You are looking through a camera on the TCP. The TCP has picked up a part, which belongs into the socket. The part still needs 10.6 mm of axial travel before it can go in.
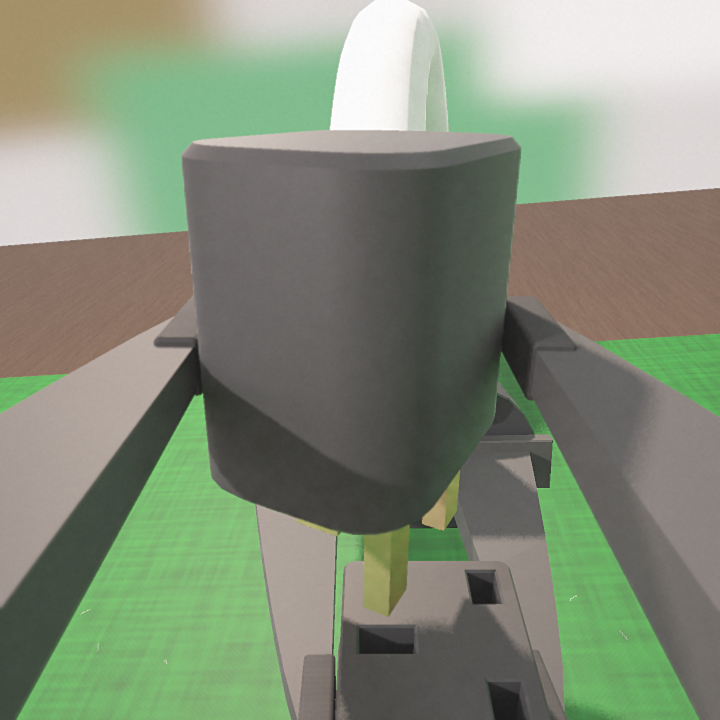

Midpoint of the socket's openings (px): (434, 638)
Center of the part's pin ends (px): (361, 538)
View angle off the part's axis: 52 degrees
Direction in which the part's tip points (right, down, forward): [-0.01, 0.92, 0.38]
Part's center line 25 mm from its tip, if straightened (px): (359, 407)
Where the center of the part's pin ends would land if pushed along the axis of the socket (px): (362, 586)

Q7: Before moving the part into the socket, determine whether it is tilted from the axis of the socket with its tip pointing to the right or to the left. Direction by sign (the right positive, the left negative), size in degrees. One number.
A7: -1

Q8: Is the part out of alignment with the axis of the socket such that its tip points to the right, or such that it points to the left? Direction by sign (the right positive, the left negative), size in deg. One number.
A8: -1

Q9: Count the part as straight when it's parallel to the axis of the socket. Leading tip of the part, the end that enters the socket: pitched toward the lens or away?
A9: Toward the lens

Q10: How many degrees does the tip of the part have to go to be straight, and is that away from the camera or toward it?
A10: 3°, away from the camera

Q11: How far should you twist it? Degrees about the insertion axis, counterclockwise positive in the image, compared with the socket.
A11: +27

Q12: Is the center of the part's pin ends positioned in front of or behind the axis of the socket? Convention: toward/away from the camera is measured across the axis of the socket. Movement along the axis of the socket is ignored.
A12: Behind

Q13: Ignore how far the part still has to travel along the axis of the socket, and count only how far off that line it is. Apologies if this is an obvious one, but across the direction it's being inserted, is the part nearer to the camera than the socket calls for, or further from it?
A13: further

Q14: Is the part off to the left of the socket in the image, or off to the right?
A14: It's off to the left.

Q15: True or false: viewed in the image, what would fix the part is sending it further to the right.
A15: True
